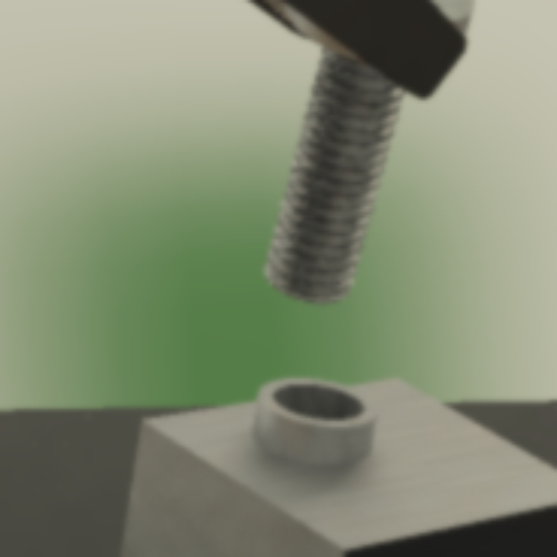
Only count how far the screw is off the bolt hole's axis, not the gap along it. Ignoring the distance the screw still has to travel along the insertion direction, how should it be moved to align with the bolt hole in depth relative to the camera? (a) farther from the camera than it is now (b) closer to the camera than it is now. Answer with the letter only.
a
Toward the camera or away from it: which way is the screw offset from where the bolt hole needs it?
Toward
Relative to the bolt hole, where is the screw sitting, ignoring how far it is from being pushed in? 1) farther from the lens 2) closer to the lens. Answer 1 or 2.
2
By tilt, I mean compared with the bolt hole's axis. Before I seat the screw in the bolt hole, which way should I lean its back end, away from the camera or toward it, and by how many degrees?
Away from the camera, by 9 degrees.
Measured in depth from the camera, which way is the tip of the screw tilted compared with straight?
Away from the camera
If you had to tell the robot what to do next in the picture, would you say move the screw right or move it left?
I'd say move it right.
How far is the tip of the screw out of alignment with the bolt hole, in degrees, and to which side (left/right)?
4 degrees, left
